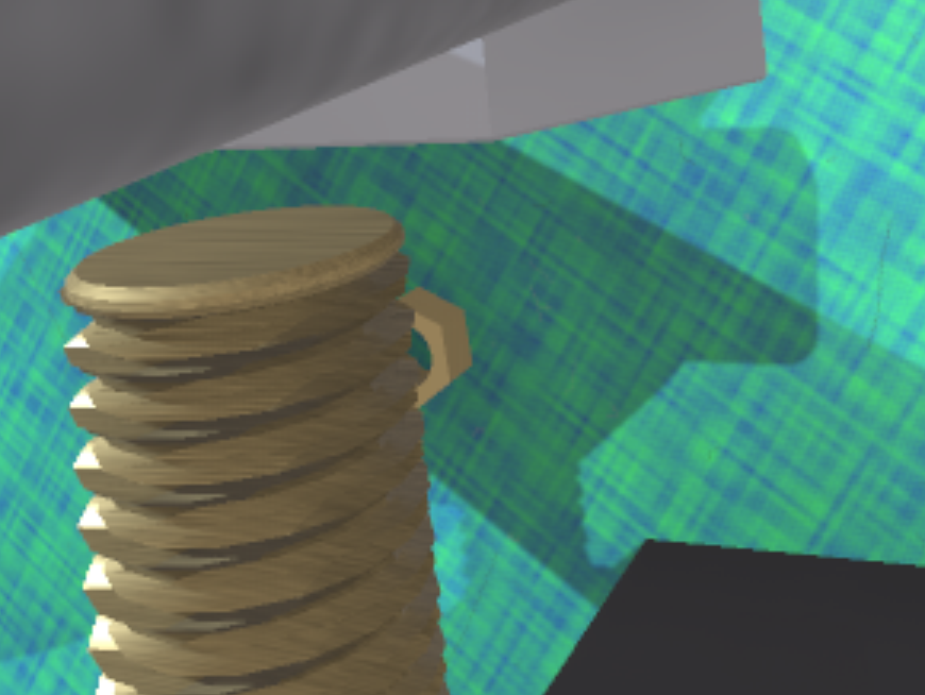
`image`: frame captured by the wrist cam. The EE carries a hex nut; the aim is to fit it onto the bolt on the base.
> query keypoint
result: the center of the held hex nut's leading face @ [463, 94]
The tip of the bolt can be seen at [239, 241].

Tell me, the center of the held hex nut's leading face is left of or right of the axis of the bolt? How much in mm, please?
16.6 mm right

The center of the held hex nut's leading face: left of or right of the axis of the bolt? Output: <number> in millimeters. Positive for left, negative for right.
-16.6

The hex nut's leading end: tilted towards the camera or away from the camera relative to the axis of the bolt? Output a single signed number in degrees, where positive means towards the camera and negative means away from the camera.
-1

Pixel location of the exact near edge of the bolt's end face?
[225, 280]

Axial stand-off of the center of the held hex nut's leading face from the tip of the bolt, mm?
8.6 mm

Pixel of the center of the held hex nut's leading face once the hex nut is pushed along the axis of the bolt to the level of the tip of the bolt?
[474, 213]
